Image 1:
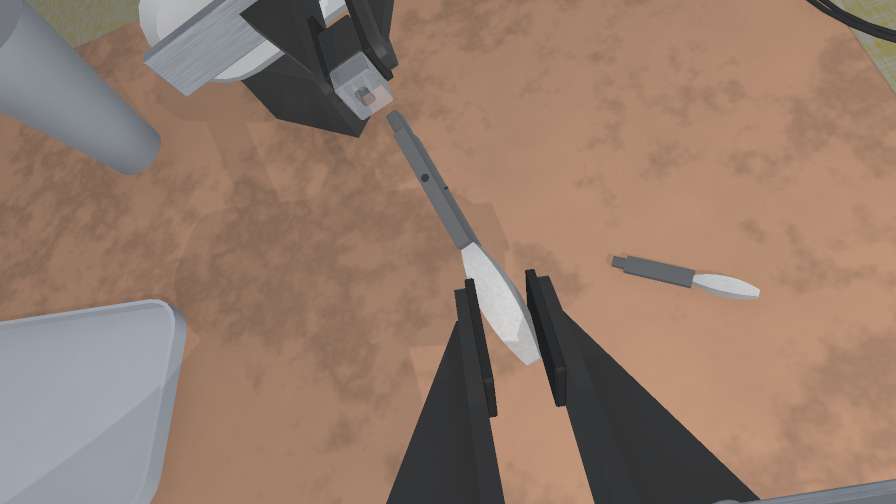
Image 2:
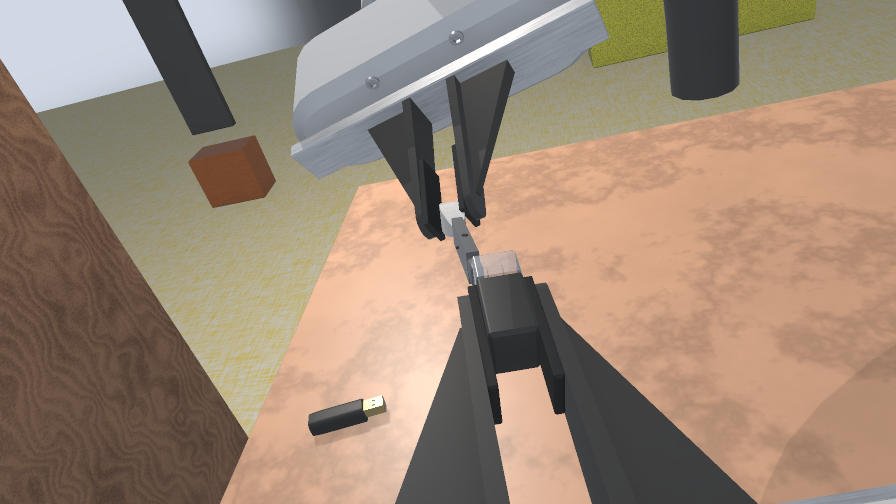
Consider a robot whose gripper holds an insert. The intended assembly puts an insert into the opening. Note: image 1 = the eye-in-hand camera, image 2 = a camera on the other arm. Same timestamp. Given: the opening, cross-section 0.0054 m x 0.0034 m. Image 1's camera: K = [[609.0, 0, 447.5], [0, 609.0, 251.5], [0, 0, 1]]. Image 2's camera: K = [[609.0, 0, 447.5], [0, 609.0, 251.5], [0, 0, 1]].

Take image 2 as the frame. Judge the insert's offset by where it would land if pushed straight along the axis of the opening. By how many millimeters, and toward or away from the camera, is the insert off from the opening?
4.8 mm away from the camera.

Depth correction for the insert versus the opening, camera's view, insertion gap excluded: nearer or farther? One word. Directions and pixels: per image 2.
nearer

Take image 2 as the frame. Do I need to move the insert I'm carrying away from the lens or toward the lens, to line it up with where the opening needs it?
I need to move it toward the lens.

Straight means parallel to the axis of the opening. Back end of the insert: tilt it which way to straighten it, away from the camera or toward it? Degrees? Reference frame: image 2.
Toward the camera, 17.9°

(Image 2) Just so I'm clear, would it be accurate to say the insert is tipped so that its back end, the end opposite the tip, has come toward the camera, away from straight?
No

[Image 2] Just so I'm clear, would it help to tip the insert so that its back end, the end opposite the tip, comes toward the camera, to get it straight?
Yes

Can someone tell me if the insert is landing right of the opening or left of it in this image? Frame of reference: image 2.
It's landing left of it.

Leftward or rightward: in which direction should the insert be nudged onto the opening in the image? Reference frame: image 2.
Rightward

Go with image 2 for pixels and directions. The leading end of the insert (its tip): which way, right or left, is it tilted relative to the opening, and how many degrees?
Right, 4.6°
